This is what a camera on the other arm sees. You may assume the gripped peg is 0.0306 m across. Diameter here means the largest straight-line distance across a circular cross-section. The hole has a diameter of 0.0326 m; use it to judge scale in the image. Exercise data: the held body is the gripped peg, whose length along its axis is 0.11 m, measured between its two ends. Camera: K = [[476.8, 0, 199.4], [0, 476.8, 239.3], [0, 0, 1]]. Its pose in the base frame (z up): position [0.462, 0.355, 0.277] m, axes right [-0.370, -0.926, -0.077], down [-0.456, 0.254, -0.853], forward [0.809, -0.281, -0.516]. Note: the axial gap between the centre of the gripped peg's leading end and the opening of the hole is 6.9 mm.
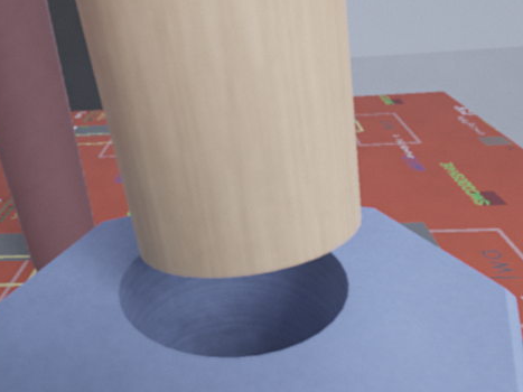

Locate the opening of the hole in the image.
(231, 277)
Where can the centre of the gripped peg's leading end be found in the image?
(246, 227)
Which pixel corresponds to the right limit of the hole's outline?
(346, 272)
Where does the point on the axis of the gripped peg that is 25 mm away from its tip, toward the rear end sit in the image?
(215, 37)
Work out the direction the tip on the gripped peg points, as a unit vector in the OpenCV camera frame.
[0.19, 0.92, 0.35]
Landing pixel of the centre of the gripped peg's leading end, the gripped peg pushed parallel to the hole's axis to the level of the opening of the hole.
(247, 268)
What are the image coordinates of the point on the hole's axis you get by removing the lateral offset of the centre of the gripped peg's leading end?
(229, 235)
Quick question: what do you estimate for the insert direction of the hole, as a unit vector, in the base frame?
[-0.02, 0.01, -1.00]
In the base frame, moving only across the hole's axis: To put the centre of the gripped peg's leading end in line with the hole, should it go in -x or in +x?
-x
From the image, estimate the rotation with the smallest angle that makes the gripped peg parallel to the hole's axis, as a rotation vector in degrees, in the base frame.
[3, -10, 0]
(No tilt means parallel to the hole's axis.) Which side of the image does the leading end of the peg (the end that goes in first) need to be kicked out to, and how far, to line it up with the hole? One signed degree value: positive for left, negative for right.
7°
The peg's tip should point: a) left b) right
a
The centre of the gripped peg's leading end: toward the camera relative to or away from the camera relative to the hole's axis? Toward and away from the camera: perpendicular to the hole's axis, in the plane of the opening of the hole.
Away
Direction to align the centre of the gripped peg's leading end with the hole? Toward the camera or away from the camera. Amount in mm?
Toward, 2.2 mm
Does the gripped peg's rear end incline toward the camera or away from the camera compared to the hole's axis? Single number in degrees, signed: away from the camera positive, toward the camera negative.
+8
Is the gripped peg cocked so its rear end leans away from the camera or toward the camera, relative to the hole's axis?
Away
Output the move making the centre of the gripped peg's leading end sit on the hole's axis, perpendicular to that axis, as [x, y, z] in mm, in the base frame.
[-1.0, 3.1, 0.0]
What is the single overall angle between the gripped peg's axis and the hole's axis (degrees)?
11 degrees
